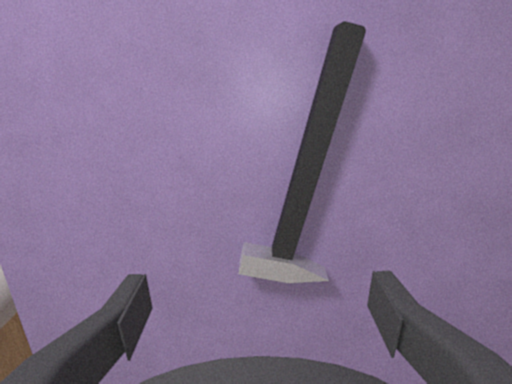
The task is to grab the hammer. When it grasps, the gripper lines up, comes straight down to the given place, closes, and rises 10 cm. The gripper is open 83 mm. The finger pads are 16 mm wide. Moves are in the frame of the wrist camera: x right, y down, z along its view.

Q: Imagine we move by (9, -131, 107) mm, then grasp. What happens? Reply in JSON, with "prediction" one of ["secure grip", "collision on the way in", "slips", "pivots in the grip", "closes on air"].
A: {"prediction": "collision on the way in"}

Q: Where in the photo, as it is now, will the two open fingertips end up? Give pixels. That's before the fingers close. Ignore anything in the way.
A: (214, 66) and (326, 64)
